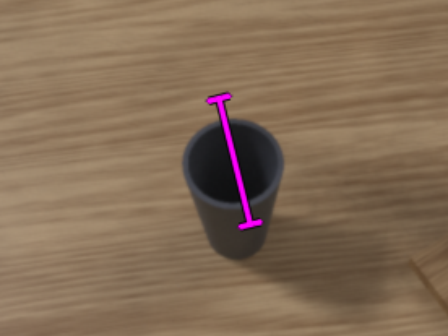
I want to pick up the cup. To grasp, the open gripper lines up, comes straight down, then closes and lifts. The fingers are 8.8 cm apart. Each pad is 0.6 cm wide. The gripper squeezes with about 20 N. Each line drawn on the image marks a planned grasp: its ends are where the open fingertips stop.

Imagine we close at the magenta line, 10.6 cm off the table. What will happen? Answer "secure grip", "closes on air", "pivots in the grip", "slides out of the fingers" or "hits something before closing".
closes on air
